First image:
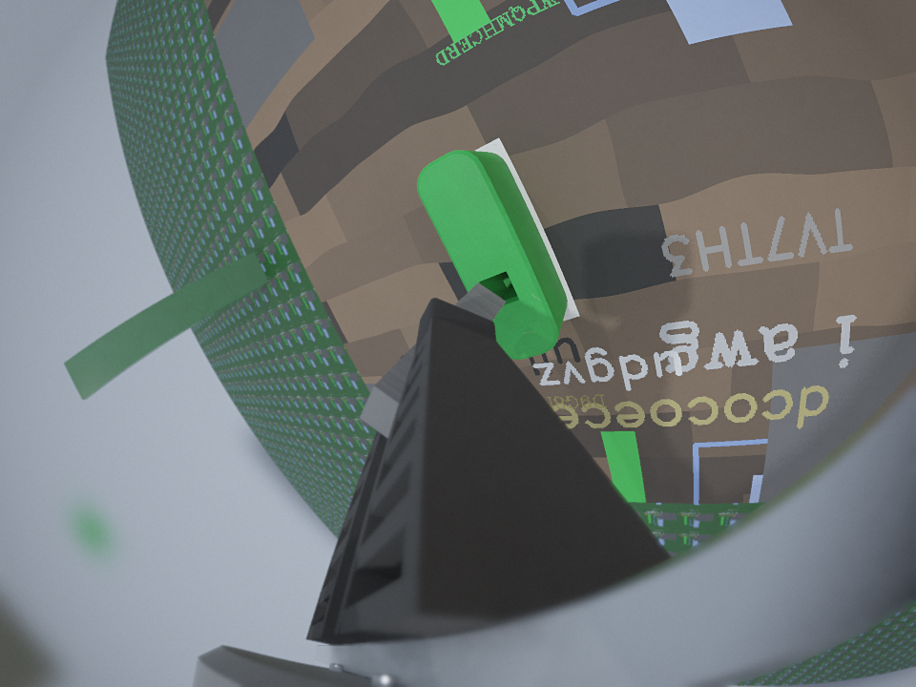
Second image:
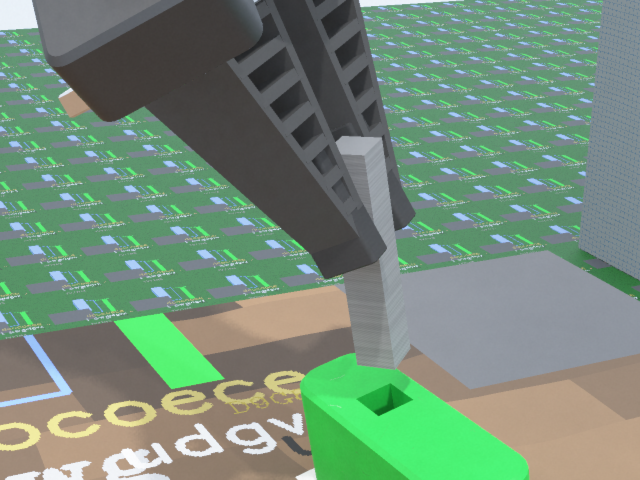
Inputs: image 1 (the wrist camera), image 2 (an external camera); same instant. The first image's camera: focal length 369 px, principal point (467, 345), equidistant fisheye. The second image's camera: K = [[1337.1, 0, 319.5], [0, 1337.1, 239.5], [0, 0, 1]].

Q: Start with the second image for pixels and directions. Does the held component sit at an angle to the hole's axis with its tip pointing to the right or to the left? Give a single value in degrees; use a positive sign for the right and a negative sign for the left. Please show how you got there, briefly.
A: Tip at (384, 356)
50 mm back along its center line: (361, 200)
If it were straight, that would be at (361, 200)
The difference has a component of 0.0 px to the right
At about 3.67 px/mm, that's 0.0 / 3.67 = 0.0 mm
Its rear end leans asin(0.0 / 50) = 0° that way
=> 0

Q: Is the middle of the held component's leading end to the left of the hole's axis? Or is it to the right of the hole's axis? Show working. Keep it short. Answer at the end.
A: Tip at (384, 356), hole at (384, 399)
Gap along the axis ≈ 14.1 mm
Pushed straight in, it lands at (389, 397)
Its miss has a component of 5.6 px to the right
Scale that way ≈ 3.41 px/mm
Offset = 5.6 / 3.41 = 1.6 mm
=> right

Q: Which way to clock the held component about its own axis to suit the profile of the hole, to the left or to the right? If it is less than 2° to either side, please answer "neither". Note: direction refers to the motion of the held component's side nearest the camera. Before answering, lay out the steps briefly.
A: Across its tip, its midline runs from (365, 354) to (402, 359)
Matched to the hole, that would run from (372, 349) to (395, 364)
So it's rolled about 34° to the right
=> left

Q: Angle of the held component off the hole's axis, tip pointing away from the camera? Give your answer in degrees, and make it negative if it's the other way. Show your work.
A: If it were straight, the held component would be seen about 59° from end-on
It's seen about 59° from end-on
Its rear end leans 59 - 59 = 0°
=> 0
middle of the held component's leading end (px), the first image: (483, 304)
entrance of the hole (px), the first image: (499, 290)
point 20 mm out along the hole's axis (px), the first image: (483, 309)
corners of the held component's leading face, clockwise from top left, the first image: (477, 282), (506, 301), (489, 325), (462, 307)
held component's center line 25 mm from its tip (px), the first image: (458, 334)
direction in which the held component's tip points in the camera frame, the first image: [0.34, -0.45, 0.82]
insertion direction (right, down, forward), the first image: [0.34, -0.45, 0.82]
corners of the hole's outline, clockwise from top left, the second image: (355, 399), (390, 383), (413, 399), (378, 416)
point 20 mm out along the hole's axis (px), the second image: (375, 341)
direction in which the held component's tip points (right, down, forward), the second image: [0.15, 0.89, 0.44]
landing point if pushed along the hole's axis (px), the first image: (494, 291)
